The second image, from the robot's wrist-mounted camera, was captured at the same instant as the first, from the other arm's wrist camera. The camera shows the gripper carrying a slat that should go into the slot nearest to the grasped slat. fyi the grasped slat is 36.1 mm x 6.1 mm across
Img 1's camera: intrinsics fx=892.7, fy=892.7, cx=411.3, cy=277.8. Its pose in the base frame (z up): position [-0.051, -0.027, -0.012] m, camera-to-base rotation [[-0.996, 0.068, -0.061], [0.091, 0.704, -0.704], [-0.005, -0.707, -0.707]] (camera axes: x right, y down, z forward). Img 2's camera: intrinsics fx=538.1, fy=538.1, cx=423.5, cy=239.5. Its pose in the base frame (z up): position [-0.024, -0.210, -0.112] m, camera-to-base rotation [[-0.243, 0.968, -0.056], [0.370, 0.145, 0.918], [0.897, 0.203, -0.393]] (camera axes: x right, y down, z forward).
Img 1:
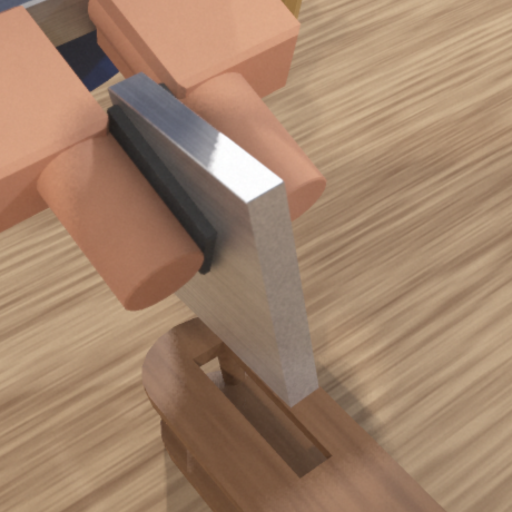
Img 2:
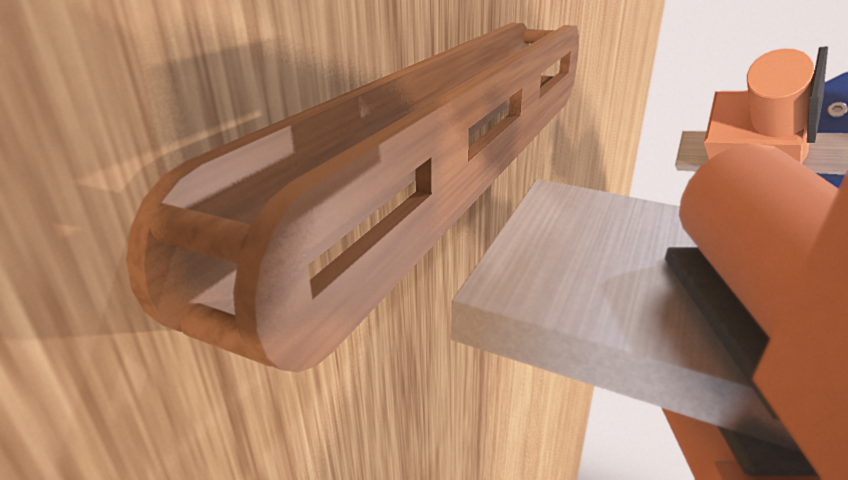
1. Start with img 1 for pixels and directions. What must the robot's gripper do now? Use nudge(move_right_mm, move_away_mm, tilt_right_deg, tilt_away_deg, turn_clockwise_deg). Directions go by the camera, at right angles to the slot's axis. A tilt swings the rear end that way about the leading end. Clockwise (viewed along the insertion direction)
nudge(0.4, 0.0, 2, 2, 2)
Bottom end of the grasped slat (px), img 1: [242, 338]
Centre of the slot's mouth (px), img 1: [259, 405]
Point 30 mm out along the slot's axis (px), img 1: [237, 299]
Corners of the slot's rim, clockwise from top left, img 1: [192, 359], [223, 341], [332, 455], [300, 478]
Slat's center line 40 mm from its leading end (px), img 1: [199, 166]
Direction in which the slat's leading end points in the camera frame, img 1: [0.02, 0.68, 0.73]
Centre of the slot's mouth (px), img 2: [380, 217]
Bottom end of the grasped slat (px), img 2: [499, 246]
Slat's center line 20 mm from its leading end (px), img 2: [645, 281]
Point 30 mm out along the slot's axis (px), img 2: [570, 258]
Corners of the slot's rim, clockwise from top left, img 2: [305, 252], [431, 157], [431, 194], [312, 300]
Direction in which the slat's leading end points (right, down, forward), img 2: [-0.90, -0.23, 0.37]
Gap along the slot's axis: 2.0 cm
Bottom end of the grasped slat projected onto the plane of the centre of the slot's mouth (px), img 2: [380, 220]
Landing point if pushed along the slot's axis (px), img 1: [257, 405]
